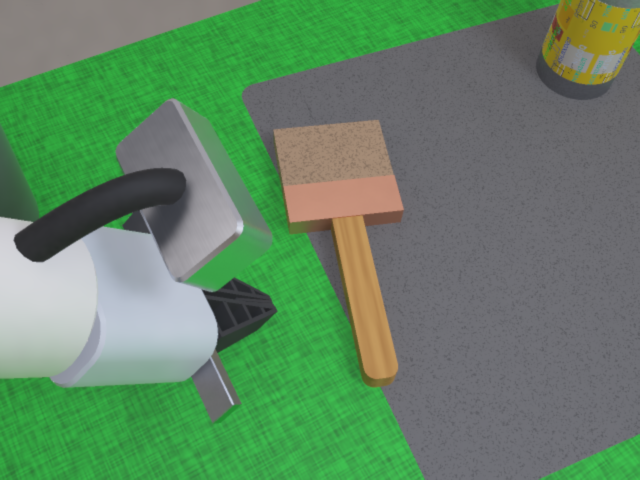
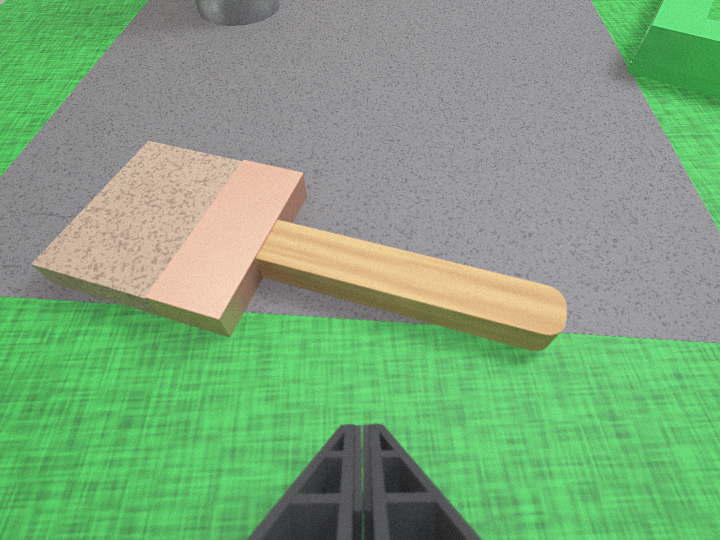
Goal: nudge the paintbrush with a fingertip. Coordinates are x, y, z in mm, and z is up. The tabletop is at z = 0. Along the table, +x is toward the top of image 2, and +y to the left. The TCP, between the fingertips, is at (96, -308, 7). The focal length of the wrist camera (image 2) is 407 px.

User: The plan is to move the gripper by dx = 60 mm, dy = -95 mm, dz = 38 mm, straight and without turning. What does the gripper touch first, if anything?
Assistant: Nothing

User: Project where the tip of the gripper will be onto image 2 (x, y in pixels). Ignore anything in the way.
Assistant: (715, 184)
